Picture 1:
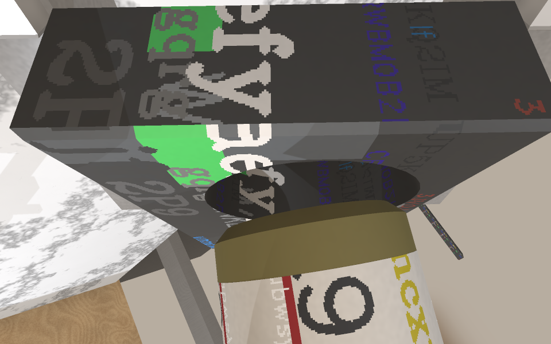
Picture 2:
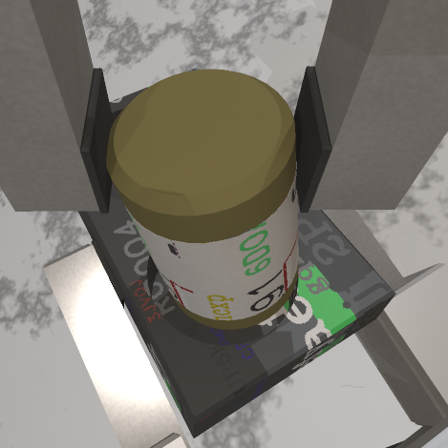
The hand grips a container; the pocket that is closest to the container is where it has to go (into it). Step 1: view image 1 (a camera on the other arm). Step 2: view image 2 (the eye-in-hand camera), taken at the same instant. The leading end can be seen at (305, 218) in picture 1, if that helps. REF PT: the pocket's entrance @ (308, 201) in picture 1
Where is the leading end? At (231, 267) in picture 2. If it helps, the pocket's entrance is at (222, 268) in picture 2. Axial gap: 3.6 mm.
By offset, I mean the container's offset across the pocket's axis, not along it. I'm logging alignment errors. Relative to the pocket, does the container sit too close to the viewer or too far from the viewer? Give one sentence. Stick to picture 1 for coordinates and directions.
It sits too close to the viewer.
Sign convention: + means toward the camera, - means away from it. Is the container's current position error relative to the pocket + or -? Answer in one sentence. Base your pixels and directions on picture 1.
The error is +.
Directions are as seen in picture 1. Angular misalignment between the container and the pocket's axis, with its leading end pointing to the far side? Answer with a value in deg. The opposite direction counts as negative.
-6
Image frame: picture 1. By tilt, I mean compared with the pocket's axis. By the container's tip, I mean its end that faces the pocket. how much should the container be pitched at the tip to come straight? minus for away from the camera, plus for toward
-6°
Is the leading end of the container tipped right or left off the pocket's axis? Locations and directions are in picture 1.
Left
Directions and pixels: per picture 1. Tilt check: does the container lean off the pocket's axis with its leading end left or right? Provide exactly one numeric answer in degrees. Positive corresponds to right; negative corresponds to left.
-7
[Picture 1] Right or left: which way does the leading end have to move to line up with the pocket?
Right
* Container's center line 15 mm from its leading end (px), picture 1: (324, 318)
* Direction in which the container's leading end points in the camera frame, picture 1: [-0.16, -0.95, 0.27]
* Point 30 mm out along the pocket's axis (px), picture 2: (228, 197)
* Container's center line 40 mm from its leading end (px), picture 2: (203, 158)
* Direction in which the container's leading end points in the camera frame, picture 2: [0.18, 0.62, 0.76]
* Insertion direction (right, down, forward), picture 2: [0.01, 0.62, 0.78]
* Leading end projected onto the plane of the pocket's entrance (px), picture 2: (230, 274)
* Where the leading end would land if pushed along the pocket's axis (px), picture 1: (304, 197)
